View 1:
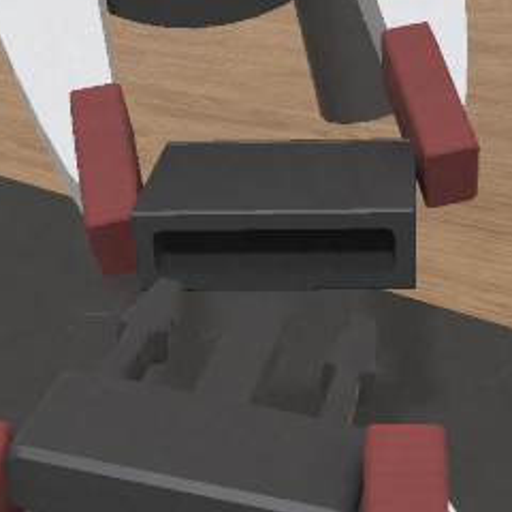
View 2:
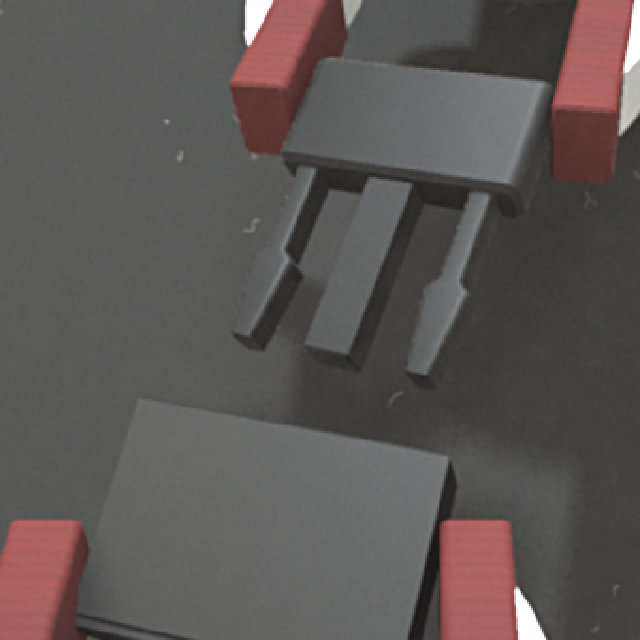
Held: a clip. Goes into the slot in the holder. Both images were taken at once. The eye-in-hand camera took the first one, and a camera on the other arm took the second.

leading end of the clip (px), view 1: x=265, y=316
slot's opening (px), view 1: x=274, y=251
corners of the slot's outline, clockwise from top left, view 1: x=151, y=230, x=395, y=228, x=395, y=272, x=156, y=275
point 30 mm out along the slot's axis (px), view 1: x=250, y=344
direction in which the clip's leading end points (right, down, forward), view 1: [0.14, -0.45, 0.88]
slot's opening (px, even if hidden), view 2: x=301, y=439
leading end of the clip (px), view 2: x=331, y=361
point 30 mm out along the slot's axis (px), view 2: x=352, y=252
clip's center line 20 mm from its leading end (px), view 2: x=376, y=244
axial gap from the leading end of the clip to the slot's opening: 14 mm
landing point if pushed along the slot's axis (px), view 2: x=308, y=448
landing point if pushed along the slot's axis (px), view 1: x=275, y=275
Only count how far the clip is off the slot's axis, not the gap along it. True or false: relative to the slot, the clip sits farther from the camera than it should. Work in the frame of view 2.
True
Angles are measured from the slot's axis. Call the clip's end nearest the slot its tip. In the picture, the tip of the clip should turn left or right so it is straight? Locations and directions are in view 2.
right
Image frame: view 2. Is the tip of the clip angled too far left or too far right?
Too far left
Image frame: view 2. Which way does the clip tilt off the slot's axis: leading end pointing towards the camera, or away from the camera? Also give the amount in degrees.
2.2 degrees away
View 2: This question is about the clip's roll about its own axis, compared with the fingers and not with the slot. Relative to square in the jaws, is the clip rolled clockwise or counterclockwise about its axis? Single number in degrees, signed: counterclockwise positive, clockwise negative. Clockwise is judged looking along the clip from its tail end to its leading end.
-7.8
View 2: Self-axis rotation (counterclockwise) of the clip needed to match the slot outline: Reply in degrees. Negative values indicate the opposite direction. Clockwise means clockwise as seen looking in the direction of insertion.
9.9
